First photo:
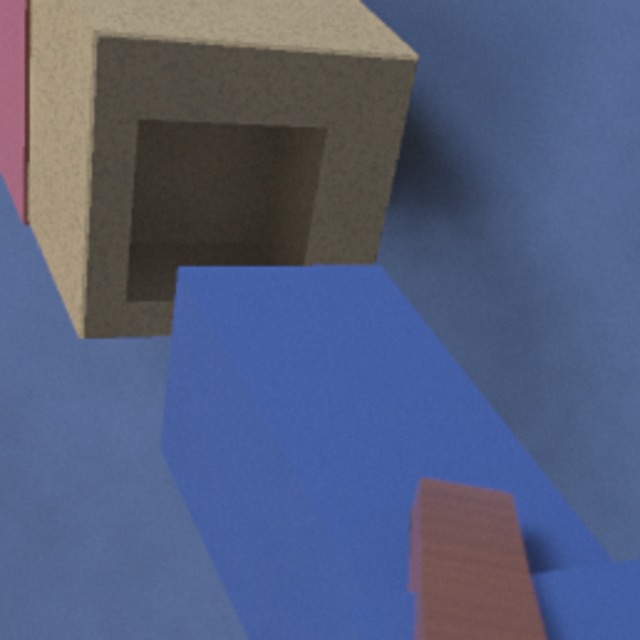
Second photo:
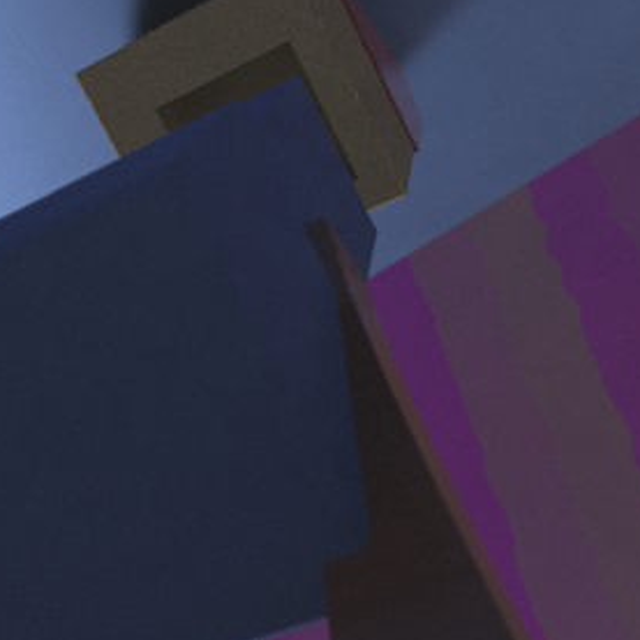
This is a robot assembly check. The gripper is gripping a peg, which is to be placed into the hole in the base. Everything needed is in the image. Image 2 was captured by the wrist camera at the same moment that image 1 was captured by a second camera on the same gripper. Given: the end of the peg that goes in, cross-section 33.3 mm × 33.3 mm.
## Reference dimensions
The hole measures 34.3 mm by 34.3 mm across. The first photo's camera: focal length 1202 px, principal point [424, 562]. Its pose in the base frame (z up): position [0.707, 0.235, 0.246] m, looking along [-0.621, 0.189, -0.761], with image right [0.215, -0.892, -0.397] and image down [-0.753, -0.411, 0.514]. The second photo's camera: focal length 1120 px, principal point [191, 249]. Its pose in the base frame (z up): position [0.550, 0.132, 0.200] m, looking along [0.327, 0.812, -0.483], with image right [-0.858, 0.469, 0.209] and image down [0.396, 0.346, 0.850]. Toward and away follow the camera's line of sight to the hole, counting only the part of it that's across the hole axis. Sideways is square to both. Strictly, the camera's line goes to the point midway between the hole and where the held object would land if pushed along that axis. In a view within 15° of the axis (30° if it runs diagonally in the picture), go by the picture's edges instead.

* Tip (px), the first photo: [268, 358]
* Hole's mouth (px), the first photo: [225, 216]
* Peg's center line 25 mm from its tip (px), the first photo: [323, 449]
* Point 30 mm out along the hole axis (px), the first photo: [280, 300]
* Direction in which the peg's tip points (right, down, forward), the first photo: [-0.41, -0.65, 0.64]
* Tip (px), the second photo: [260, 190]
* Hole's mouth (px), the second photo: [255, 143]
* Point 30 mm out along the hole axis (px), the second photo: [231, 175]
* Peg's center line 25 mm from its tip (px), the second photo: [237, 226]
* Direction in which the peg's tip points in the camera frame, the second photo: [0.21, -0.29, 0.93]
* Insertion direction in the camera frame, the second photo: [0.22, -0.30, 0.93]
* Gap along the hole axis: 38 mm
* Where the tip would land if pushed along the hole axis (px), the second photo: [287, 148]
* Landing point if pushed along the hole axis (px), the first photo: [200, 246]

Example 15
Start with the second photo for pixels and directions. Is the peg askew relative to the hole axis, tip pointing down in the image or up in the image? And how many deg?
0°

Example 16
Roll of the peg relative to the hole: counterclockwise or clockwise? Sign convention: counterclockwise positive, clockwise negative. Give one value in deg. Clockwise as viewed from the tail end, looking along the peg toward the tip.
0

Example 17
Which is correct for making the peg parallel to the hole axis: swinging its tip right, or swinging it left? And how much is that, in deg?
0°

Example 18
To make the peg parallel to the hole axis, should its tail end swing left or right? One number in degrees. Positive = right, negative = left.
0
